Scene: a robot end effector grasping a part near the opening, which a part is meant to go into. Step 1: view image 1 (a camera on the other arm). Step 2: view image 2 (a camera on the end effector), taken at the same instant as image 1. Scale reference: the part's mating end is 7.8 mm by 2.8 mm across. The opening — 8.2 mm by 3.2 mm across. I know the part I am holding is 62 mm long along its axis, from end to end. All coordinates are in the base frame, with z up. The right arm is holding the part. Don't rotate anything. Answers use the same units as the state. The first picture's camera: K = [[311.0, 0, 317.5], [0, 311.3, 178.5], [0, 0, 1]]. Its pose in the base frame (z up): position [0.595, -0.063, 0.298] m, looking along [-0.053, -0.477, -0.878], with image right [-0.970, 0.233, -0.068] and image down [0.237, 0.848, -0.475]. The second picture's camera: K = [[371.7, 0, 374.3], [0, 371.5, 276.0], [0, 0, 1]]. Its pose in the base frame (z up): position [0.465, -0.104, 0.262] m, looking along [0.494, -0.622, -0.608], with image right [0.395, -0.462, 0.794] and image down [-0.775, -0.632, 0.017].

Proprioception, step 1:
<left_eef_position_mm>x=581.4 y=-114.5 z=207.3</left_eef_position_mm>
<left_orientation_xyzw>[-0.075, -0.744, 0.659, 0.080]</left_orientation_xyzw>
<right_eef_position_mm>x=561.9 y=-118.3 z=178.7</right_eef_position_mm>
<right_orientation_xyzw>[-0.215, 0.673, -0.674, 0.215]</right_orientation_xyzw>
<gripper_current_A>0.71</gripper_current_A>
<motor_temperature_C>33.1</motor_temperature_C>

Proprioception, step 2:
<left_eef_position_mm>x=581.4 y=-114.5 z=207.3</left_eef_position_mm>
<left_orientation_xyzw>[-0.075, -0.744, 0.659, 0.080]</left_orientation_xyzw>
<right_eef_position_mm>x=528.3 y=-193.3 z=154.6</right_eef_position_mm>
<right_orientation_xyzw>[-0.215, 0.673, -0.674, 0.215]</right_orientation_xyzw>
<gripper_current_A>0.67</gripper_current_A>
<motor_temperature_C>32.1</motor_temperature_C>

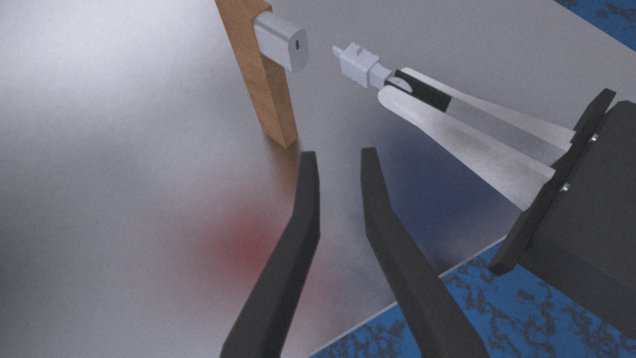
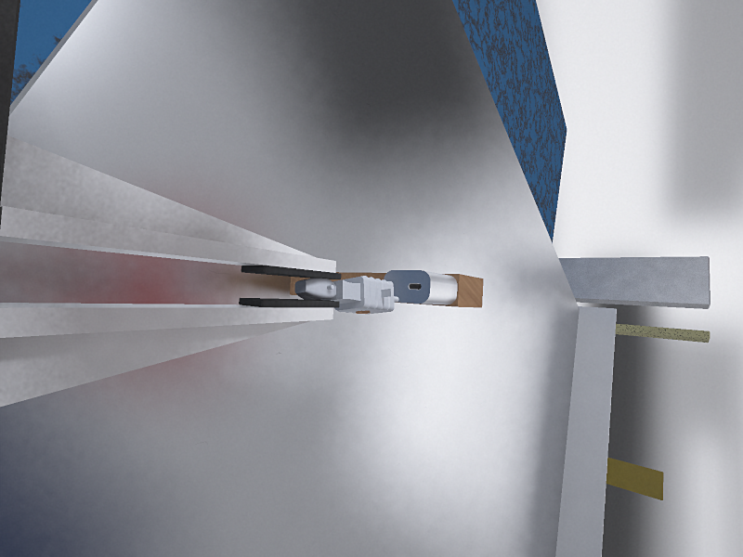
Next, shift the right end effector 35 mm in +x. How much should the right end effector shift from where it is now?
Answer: x=35.0 y=0.0 z=0.0
